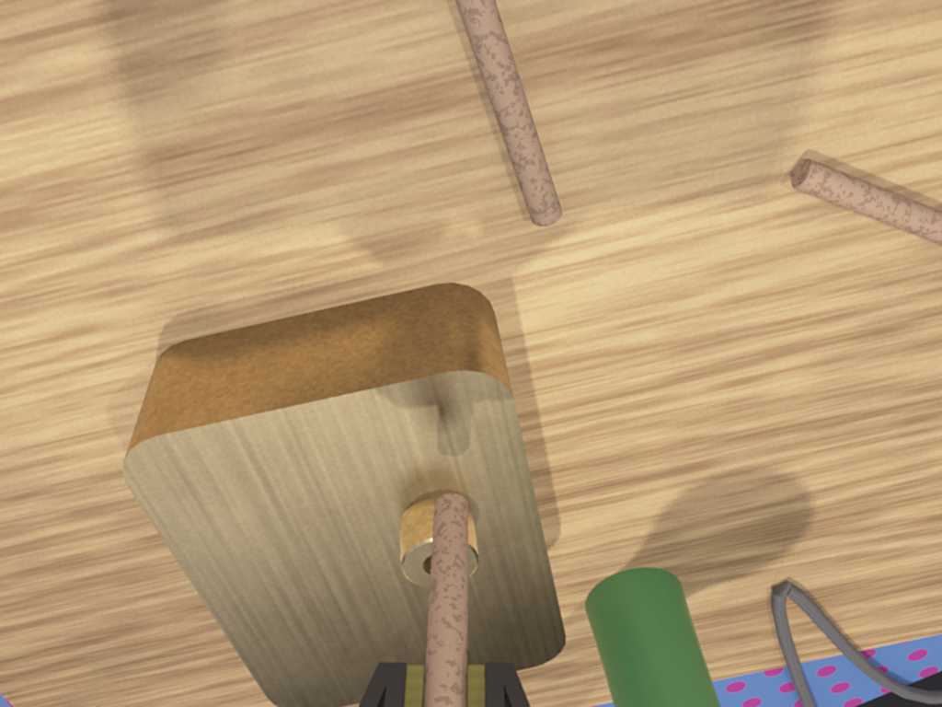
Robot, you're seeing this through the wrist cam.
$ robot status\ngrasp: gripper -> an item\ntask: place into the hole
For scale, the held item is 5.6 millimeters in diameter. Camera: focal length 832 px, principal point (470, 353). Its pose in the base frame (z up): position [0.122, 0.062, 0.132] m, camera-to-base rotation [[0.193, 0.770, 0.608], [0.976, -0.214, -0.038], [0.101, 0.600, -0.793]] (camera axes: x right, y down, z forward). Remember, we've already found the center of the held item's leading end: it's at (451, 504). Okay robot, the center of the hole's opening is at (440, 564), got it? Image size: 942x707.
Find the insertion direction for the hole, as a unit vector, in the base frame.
[0.00, 0.00, -1.00]
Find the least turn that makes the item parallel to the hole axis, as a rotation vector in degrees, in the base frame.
[-5, 6, 0]
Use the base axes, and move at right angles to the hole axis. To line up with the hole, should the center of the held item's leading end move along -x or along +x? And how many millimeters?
+x, 16.4 mm
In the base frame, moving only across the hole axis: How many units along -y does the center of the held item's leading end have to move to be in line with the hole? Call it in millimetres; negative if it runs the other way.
5.4
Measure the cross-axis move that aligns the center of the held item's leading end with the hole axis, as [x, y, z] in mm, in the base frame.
[16.4, -5.4, 0.0]
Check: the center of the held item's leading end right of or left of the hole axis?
right
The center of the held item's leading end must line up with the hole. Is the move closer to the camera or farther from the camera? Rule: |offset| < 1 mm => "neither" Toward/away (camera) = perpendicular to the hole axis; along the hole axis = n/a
farther
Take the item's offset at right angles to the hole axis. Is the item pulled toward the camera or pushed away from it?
pulled
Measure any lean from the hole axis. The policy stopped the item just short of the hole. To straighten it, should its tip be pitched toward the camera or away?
Its tip should be pitched toward the camera.
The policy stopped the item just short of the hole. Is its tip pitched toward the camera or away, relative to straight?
Its tip is pitched away from the camera.
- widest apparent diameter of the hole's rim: 35 px
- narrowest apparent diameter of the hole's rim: 23 px
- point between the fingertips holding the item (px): (446, 673)
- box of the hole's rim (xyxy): [422, 553, 457, 576]
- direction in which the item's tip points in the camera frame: [0.00, -0.53, 0.85]
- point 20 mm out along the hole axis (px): (449, 665)
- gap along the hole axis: 1.5 mm
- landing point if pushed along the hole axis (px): (450, 497)
